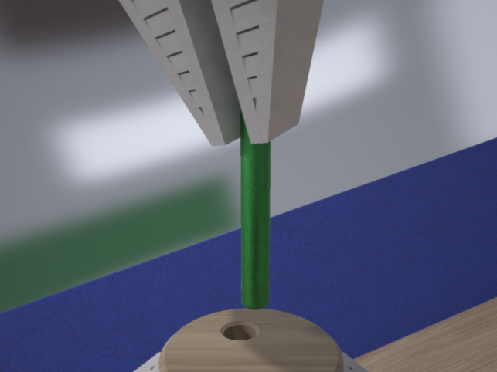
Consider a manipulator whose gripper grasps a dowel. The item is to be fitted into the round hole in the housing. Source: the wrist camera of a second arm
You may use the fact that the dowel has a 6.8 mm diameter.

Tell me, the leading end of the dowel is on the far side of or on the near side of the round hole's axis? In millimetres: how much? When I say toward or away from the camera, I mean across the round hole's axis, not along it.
near side, 2 mm
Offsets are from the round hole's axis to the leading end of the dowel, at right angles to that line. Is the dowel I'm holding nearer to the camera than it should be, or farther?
It's nearer than it should be.
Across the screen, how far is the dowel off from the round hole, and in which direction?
4 mm to the right
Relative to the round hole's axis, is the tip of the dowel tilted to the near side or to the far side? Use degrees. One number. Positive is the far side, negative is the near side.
0
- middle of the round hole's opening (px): (239, 330)
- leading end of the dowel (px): (255, 305)
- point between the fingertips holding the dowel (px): (255, 135)
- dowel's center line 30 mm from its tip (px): (255, 182)
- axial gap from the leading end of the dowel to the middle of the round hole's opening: 8 mm
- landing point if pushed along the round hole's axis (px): (255, 334)
